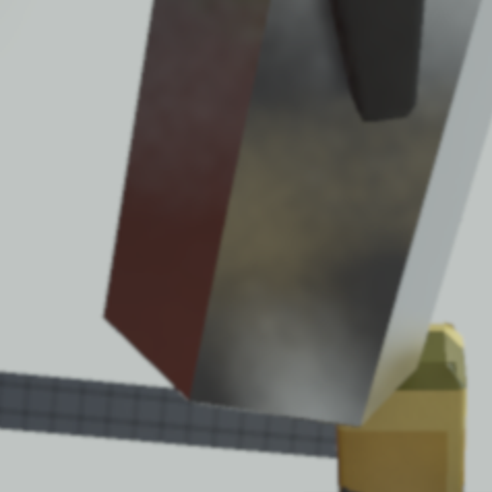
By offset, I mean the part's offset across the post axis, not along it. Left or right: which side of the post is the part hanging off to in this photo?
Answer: left
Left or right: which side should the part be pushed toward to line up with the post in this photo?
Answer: right
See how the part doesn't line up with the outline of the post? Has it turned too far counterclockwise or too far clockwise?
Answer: counterclockwise
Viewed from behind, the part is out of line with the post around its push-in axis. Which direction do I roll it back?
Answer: Clockwise
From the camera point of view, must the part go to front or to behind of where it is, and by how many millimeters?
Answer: To behind, 8.1 mm
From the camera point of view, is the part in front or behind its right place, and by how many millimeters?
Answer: In front, 8.1 mm
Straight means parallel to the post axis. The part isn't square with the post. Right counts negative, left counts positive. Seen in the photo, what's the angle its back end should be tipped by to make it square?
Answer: 14.8°
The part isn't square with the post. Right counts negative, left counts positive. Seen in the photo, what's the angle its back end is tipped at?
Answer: -14.8°
